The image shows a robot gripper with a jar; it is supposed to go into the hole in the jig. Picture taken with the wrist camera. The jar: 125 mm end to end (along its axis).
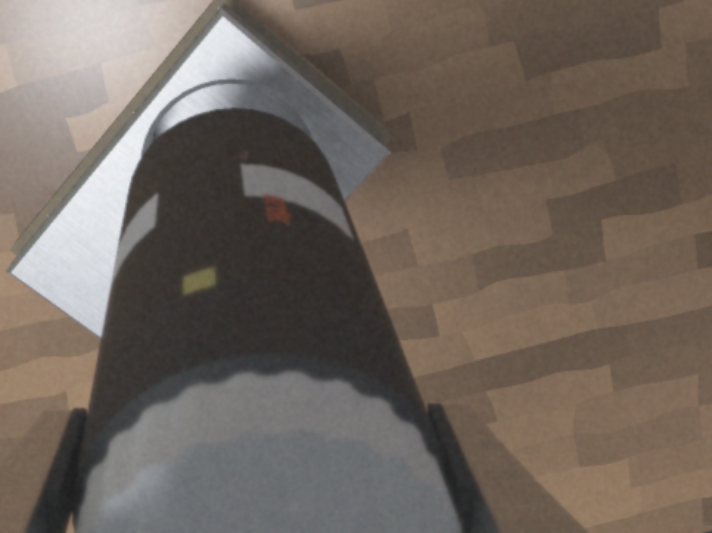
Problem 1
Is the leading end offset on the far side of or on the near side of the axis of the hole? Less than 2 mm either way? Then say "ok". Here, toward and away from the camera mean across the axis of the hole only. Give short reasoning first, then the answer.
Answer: Leading end at [233, 205], hole at [232, 169]
Gap along the axis ≈ 62.8 mm
Pushed straight in, it lands at [235, 147]
Its miss has a component of 22.6 px to the near side
Scale that way ≈ 2.8 px/mm
Offset = 22.6 / 2.8 = 8.1 mm
Answer: Near side
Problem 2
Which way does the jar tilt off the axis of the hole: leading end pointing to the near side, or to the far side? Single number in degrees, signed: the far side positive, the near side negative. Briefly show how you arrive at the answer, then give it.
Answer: If it were straight, the jar would be seen about 18° from end-on
It's seen about 25° from end-on
Its back end leans 25 - 18 = 7° to the far side, so its leading end points to the near side
Answer: -7
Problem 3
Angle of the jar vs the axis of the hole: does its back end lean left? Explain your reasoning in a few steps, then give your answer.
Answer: Leading end at [233, 205]
50 mm back along its center line: [242, 301]
If it were straight, that would be at [230, 278]
The difference has a component of 13.1 px right
At about 4.63 px/mm, that's 13.1 / 4.63 = 2.8 mm
Its back end leans asin(2.8 / 50) = 3° that way, so its leading end points left
Answer: No
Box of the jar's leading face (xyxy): [135, 112, 329, 289]
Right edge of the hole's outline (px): [317, 173]
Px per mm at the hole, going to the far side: 2.8
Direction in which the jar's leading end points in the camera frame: [-0.08, -0.39, 0.92]
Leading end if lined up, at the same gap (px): [229, 233]
